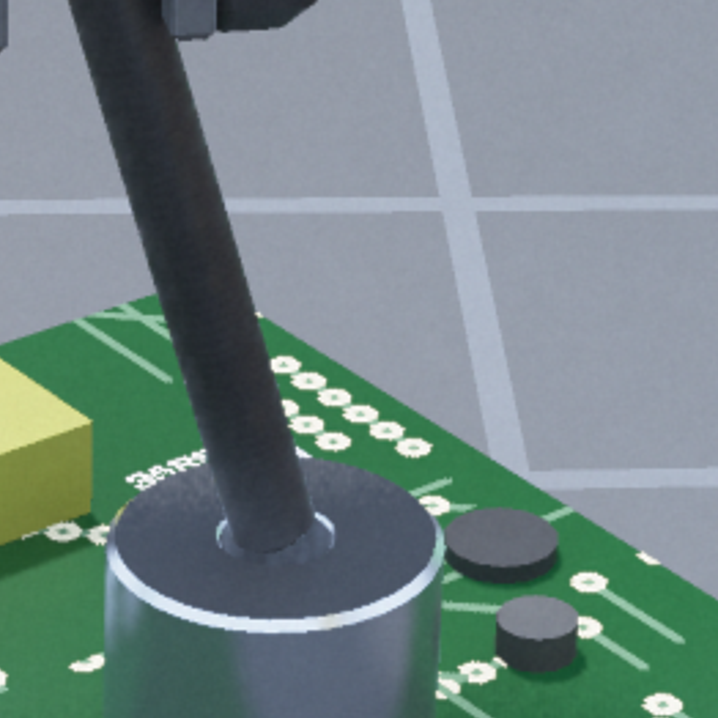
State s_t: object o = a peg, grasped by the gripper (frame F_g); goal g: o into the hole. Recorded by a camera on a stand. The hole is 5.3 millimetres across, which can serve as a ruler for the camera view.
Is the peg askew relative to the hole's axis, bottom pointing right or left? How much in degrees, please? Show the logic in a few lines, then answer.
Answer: Bottom at (275, 533)
20 mm back along its center line: (168, 175)
If it were straight, that would be at (289, 142)
The difference has a component of 118.7 px left
At about 22.52 px/mm, that's 118.7 / 22.52 = 5.3 mm
Its top leans asin(5.3 / 20) = 15° that way, so its bottom points right
Answer: Right, 15 degrees
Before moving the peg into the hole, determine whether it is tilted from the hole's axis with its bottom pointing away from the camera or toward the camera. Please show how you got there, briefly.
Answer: If it were straight, the peg would be seen about 60° from end-on
It's seen about 55° from end-on
Its top leans 60 - 55 = 5° toward the camera, so its bottom points away from the camera
Answer: Away
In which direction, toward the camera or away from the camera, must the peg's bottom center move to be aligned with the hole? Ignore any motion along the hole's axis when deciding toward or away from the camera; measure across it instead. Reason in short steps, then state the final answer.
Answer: Bottom at (275, 533), hole at (276, 534)
Gap along the axis ≈ 0.6 mm
Pushed straight in, it lands at (275, 543)
Its miss has a component of 8.8 px toward the camera
Scale that way ≈ 11.03 px/mm
Offset = 8.8 / 11.03 = 0.8 mm
Answer: Away
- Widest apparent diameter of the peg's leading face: 63 px
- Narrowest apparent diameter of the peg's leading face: 36 px
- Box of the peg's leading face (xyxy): [245, 513, 306, 552]
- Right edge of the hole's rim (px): (332, 535)
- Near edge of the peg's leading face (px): (275, 551)
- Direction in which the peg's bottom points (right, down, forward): [0.19, 0.88, 0.44]
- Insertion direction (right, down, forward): [-0.07, 0.94, 0.34]
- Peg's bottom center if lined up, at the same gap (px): (276, 524)
